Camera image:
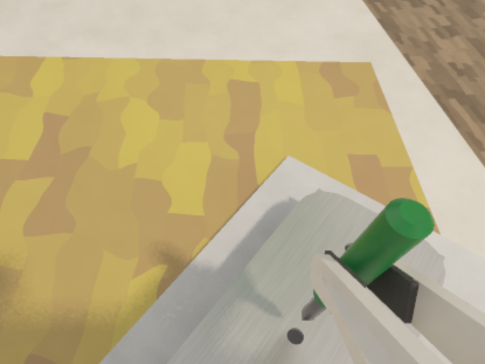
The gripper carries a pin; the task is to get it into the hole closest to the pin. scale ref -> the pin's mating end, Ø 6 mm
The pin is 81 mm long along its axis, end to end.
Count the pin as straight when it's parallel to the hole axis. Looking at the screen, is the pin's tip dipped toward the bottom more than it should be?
No
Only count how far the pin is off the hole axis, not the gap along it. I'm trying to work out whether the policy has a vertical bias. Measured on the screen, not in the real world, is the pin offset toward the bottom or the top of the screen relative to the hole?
Top
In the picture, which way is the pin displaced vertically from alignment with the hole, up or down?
Up
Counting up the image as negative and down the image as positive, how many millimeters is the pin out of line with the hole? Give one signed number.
-3.8 mm
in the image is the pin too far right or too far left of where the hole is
too far right
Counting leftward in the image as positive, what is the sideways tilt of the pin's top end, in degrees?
-2°
